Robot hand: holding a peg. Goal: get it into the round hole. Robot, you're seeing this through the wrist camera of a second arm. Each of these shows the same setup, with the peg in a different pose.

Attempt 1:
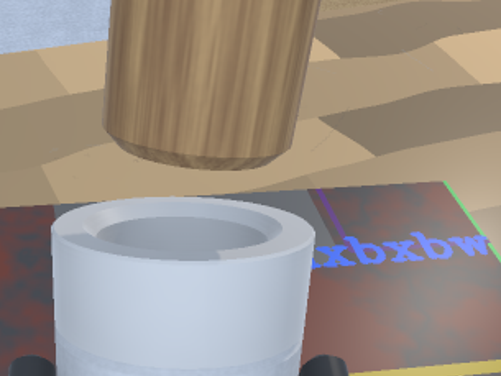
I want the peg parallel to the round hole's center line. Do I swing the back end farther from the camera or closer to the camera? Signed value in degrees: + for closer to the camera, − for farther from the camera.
-5
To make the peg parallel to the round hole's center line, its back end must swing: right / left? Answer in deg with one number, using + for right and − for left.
-5
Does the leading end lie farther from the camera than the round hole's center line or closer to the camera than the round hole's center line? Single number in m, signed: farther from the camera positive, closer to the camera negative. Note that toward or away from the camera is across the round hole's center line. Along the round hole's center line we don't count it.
-0.0051
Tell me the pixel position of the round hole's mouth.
[181, 223]

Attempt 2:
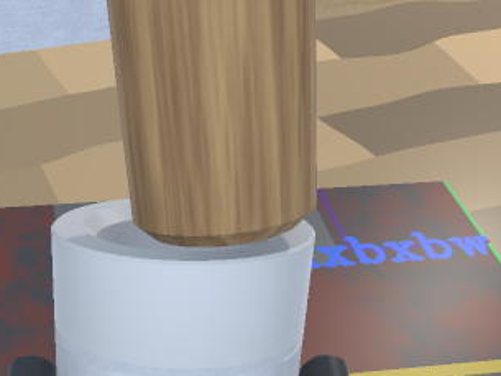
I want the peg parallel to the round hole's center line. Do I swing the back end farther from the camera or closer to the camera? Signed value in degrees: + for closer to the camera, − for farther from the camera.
-2
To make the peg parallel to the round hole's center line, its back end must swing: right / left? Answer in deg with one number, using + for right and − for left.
7
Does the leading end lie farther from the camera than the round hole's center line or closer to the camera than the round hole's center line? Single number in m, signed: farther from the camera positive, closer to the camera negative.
-0.0050
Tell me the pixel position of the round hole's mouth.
[181, 223]

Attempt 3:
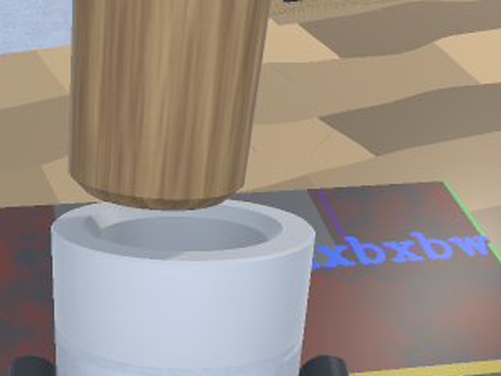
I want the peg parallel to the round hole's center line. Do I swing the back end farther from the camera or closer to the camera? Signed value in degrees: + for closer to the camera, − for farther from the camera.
-3
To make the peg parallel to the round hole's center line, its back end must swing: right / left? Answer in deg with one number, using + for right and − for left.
-4
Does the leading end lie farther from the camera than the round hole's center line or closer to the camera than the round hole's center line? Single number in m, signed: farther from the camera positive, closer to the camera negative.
-0.0006
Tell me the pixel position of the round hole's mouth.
[181, 223]
